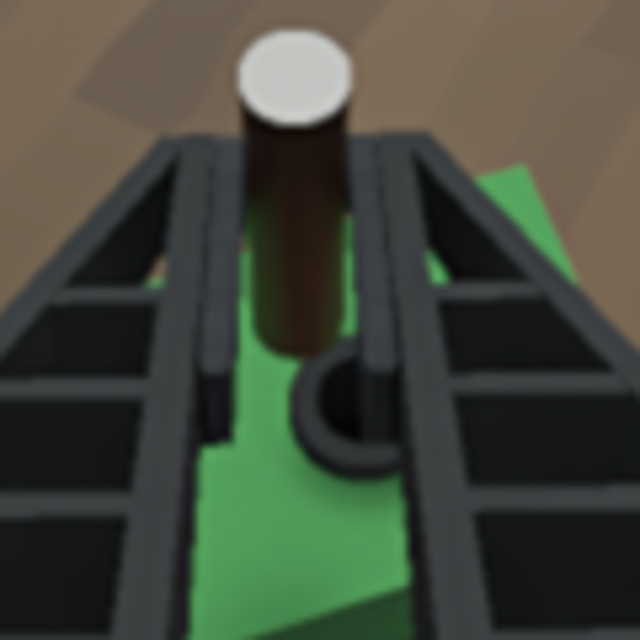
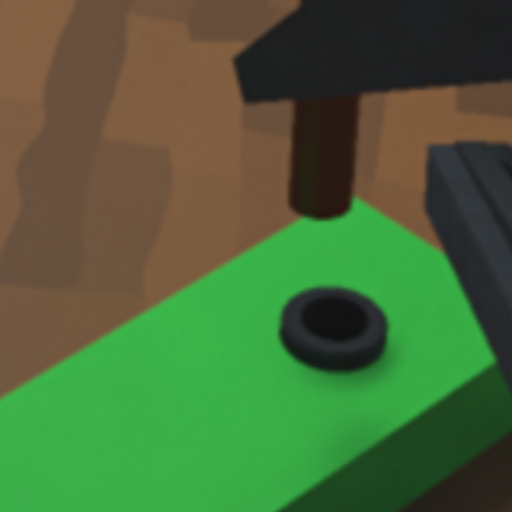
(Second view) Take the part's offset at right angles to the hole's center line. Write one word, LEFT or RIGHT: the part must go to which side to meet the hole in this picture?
RIGHT

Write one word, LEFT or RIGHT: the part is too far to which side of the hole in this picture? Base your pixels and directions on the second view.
LEFT

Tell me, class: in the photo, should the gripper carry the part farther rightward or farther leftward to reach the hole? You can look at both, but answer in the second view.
It should carry it farther rightward.

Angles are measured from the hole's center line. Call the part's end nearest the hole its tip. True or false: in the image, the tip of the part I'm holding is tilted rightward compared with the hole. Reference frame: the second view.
True

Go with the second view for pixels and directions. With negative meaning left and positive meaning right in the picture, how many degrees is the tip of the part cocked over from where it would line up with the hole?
3°

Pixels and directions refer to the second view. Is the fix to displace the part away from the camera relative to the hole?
Yes

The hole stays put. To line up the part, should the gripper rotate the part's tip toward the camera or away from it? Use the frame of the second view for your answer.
Rotate the tip 3° away from the camera.

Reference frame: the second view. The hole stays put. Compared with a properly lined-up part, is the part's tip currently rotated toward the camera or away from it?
The tip is rotated 3° toward the camera.

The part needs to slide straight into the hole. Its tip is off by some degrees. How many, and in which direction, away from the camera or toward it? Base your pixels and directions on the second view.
3 degrees, toward the camera.
